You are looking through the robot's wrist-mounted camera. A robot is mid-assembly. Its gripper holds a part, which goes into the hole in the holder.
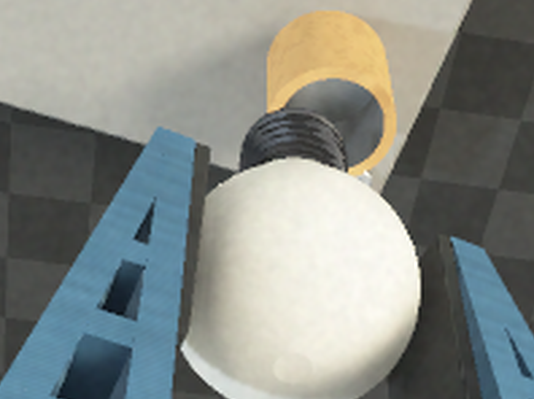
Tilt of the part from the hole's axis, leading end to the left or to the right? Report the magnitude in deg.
1.0° right
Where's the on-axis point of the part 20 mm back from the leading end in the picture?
[293, 235]
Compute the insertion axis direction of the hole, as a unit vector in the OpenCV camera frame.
[-0.04, -0.60, 0.80]
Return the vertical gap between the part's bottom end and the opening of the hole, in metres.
0.0114
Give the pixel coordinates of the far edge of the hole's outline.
[334, 171]
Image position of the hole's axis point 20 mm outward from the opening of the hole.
[339, 205]
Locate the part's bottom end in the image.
[293, 152]
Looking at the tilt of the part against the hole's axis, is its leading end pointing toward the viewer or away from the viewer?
Away
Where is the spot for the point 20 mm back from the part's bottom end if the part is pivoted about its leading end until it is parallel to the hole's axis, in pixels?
[296, 240]
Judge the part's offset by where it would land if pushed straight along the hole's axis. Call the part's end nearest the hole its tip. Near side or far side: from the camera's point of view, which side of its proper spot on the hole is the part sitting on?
Near side
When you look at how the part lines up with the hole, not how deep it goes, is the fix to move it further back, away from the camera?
Yes
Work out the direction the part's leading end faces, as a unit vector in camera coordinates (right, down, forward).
[-0.02, -0.57, 0.82]
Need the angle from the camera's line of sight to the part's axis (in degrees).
28.8
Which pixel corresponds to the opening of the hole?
[331, 126]
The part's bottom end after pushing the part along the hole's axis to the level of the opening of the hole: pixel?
[292, 110]
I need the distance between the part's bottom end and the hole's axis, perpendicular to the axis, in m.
0.0061
